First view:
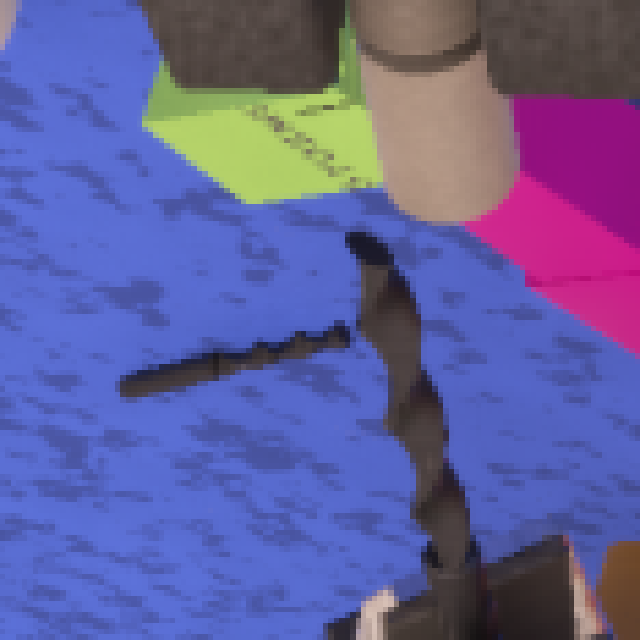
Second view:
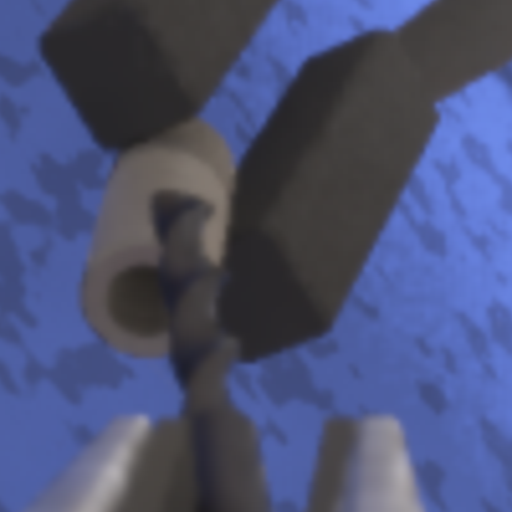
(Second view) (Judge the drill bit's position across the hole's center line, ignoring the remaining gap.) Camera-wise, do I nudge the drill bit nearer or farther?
farther
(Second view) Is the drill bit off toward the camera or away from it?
toward
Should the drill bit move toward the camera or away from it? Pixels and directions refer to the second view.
away
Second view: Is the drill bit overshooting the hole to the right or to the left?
right
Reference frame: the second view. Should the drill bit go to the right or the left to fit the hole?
It should go to the left.
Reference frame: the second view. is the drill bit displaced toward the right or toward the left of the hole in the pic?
toward the right
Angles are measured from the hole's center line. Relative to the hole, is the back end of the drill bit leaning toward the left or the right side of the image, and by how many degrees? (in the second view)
Toward the right side, 7.5 degrees
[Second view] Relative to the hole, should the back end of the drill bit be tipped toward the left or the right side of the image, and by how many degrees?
Toward the left side, 7.5 degrees
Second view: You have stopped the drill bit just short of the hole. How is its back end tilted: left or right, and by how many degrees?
Right, 7.5°
